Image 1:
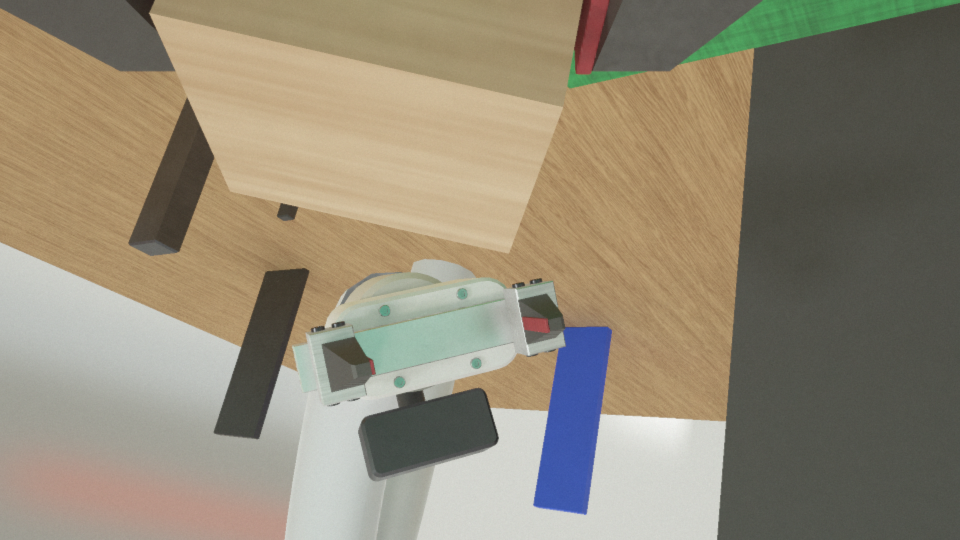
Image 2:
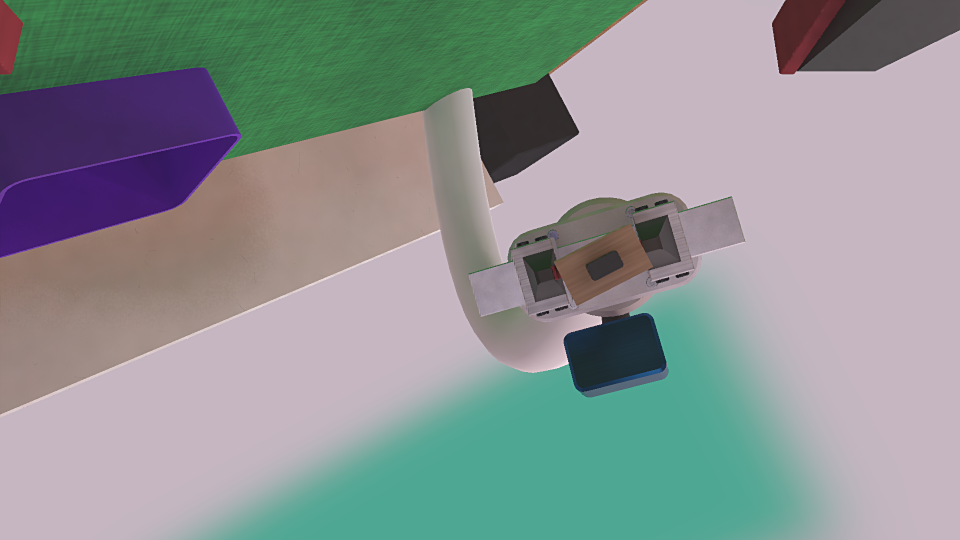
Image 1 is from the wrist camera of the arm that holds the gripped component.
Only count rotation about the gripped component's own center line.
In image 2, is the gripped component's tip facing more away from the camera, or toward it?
toward
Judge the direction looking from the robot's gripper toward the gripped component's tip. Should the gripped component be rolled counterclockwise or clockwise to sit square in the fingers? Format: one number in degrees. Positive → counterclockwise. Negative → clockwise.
11
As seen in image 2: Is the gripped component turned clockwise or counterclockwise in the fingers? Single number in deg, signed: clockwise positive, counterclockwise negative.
-11
